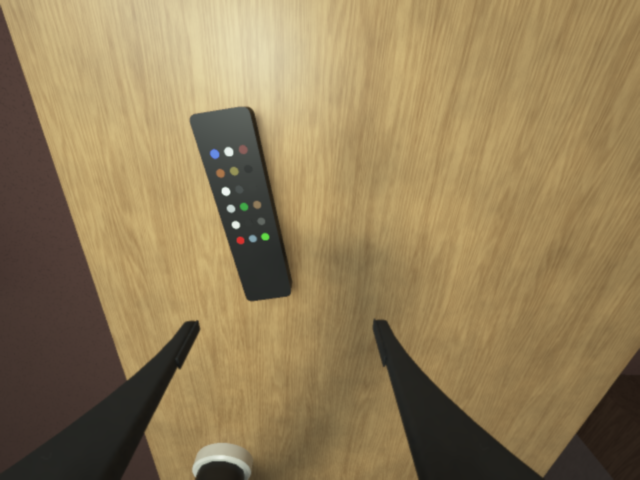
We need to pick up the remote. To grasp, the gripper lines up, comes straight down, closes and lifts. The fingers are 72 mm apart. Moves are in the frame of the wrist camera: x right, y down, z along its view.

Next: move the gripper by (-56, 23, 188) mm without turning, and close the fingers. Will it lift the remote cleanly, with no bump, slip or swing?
No.
